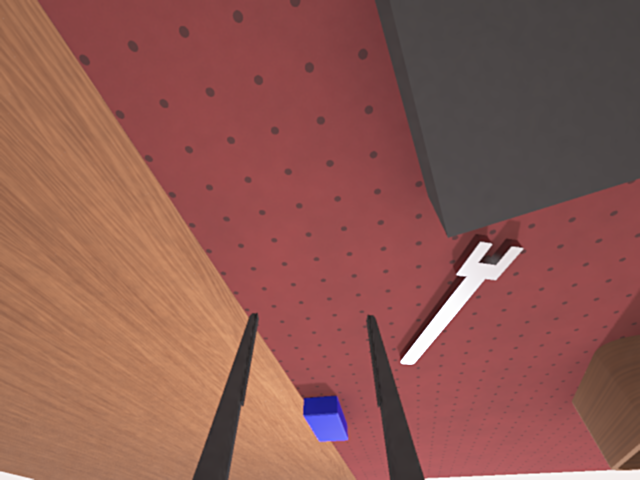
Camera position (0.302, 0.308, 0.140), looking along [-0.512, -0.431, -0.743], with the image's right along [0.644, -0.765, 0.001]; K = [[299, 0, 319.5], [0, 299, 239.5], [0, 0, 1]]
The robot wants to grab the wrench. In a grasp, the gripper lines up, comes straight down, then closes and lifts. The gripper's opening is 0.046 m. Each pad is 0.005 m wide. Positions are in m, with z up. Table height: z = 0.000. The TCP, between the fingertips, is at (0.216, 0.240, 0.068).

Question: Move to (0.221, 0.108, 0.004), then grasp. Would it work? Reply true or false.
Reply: true

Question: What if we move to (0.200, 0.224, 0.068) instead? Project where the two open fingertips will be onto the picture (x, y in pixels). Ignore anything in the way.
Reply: (268, 343) and (364, 345)
